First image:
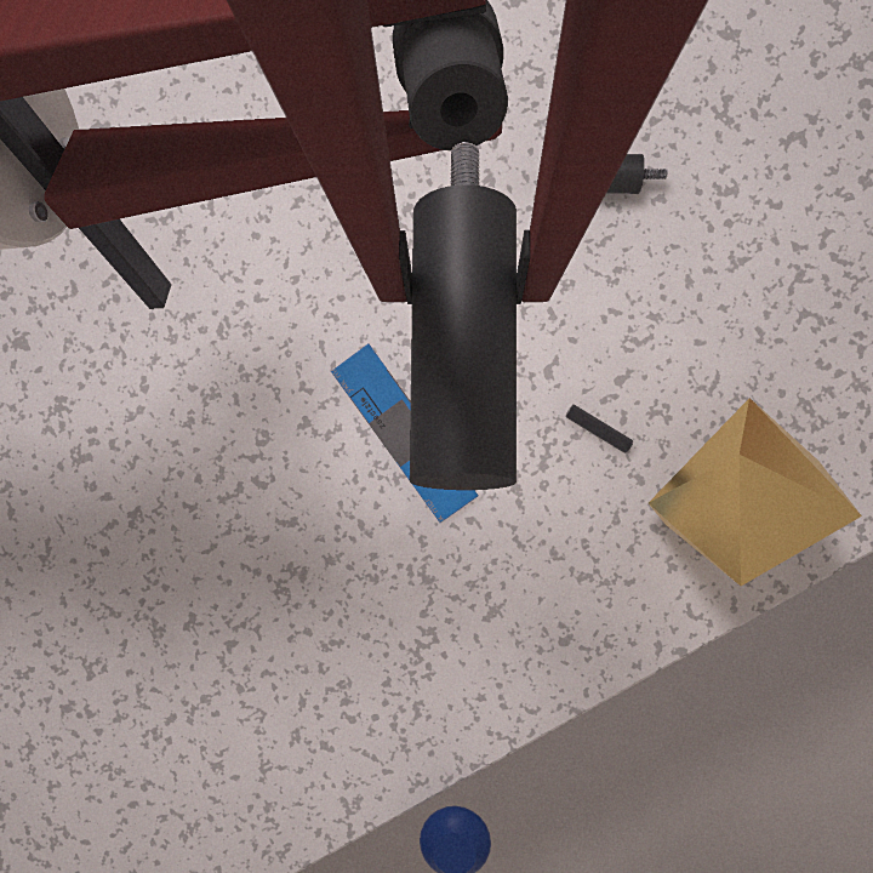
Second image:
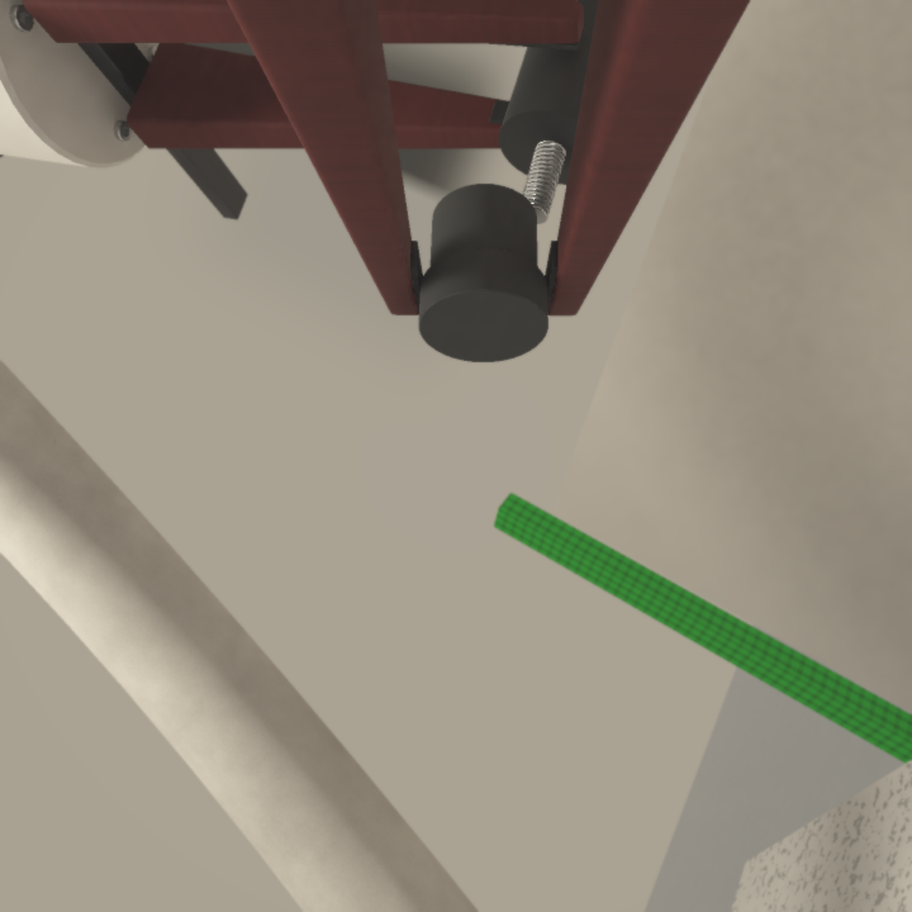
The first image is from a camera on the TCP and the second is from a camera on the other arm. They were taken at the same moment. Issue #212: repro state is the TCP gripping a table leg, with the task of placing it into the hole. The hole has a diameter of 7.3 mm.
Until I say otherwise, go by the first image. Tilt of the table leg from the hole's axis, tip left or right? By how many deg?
right, 9.7°
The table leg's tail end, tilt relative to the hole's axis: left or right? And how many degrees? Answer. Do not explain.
left, 9.7°
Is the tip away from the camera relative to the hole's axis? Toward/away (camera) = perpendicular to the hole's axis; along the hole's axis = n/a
yes
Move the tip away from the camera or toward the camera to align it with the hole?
toward
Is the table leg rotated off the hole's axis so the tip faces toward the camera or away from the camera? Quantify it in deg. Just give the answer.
toward, 15.0°
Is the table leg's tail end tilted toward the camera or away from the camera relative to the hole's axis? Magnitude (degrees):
away, 15.0°
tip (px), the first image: (465, 150)
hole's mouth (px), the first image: (458, 109)
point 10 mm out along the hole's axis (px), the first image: (465, 144)
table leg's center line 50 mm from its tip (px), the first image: (463, 384)
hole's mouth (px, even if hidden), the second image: (484, 220)
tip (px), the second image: (532, 215)
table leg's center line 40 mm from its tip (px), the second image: (582, 40)
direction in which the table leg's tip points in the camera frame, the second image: [-0.27, 0.94, -0.22]
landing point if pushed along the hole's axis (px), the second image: (532, 219)
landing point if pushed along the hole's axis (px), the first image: (464, 147)
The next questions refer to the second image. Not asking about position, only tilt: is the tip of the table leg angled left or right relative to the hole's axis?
left
